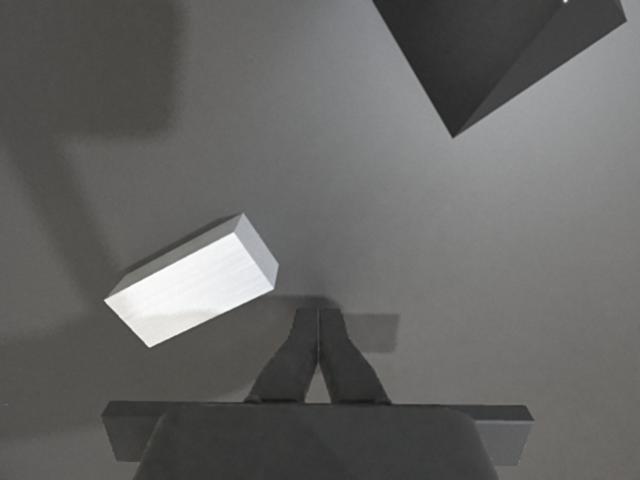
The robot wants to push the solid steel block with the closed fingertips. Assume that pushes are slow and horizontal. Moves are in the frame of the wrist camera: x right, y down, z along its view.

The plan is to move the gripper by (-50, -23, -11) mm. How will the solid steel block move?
It slides, and turns counterclockwise by about 45° (seen from above).
